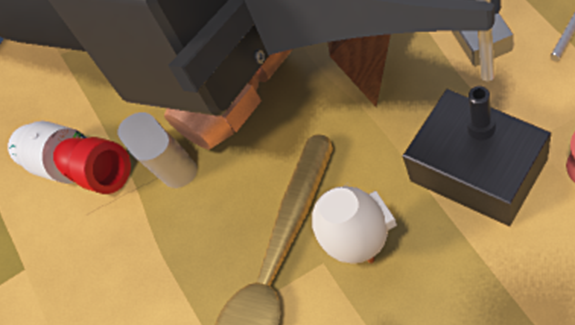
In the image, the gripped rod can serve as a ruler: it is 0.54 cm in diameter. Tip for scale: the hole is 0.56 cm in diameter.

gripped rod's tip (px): [487, 77]
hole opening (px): [479, 93]
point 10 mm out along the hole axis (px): [477, 76]
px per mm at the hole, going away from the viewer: 2.0
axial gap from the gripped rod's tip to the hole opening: 8.4 mm
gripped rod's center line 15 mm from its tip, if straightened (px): [486, 48]
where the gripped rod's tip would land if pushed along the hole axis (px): [488, 92]
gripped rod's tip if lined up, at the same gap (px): [478, 79]

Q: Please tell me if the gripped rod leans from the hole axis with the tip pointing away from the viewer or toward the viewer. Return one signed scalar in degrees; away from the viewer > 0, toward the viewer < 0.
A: -14
